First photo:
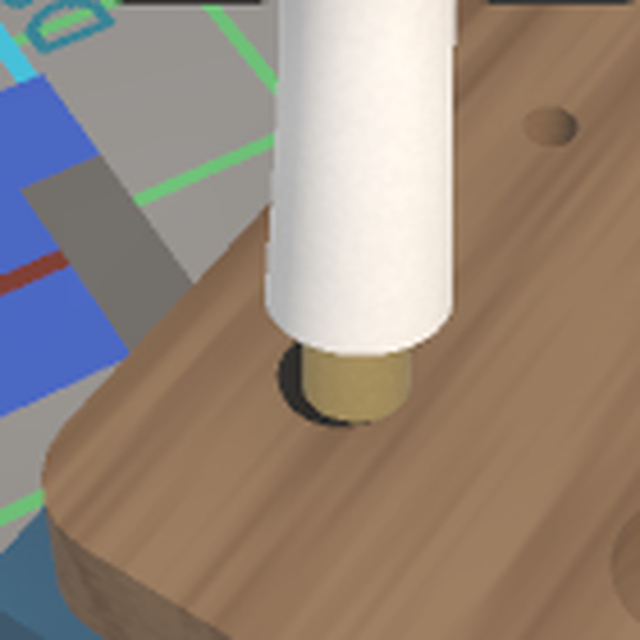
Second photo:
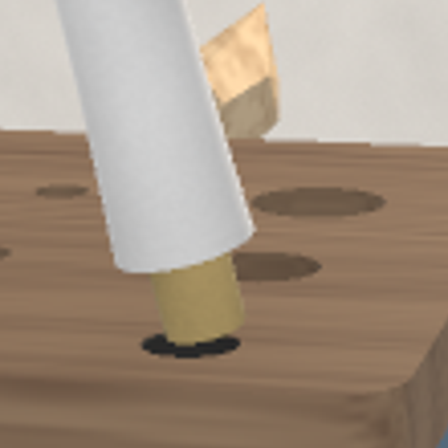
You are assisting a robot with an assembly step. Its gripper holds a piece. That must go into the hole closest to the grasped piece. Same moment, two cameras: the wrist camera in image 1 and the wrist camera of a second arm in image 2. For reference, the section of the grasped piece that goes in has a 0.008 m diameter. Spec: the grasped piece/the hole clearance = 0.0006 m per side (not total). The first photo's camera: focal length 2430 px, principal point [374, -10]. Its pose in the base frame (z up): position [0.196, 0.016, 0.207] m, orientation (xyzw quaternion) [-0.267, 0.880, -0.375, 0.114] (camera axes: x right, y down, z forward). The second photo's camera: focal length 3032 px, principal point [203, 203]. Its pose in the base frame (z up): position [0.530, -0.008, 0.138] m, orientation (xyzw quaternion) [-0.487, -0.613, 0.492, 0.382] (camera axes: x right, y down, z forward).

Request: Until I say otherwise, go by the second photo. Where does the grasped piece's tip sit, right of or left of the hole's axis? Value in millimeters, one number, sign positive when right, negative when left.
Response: +1.5

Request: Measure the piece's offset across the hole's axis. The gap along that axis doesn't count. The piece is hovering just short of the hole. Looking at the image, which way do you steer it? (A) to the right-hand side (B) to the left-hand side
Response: B

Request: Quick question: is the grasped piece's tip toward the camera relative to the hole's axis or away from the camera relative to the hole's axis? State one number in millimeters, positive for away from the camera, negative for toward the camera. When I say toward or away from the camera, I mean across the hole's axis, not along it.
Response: +1.7

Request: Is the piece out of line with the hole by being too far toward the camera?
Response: No

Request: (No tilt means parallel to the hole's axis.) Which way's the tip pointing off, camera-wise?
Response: Away from the camera.

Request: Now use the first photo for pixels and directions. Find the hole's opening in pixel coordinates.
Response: [341, 374]

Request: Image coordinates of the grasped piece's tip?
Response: [356, 388]

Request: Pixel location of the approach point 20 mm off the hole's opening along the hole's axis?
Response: [338, 197]

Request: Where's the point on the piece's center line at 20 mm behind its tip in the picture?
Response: [362, 164]

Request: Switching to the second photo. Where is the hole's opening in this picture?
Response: [190, 343]

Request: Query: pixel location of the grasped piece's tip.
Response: [206, 328]

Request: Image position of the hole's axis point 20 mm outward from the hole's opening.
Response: [187, 137]

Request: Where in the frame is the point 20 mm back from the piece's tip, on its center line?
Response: [154, 132]

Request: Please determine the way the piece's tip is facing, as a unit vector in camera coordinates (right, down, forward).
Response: [0.24, 0.93, 0.27]

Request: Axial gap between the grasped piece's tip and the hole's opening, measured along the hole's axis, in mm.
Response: 1.1 mm

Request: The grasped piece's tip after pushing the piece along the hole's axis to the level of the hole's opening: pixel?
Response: [206, 338]

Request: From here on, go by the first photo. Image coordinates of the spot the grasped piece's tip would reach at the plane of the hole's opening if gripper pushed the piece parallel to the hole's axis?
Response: [356, 396]
